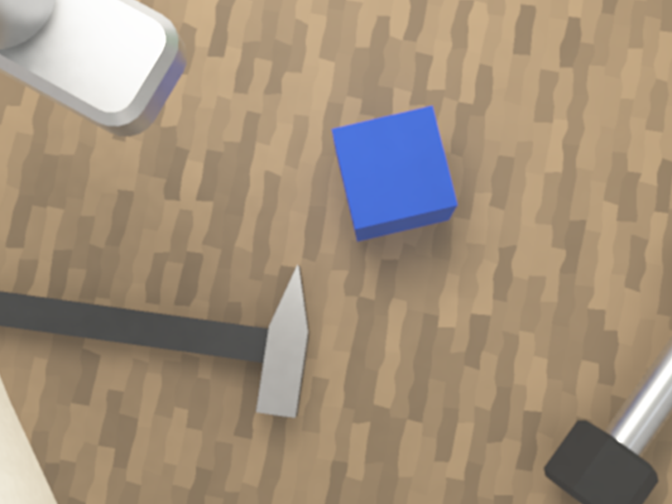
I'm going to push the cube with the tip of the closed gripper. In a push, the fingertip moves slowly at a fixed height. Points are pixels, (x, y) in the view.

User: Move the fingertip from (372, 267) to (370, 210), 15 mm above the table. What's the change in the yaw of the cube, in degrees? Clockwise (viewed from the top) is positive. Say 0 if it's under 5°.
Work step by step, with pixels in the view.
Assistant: In the view, it goes mostly up.
The center of mass is at (393, 176). Projected to the push's height, it's at (392, 181).
The push's line passes left of the center of mass.
Pushing up, left of the center of mass, turns it clockwise.
Answer: 27
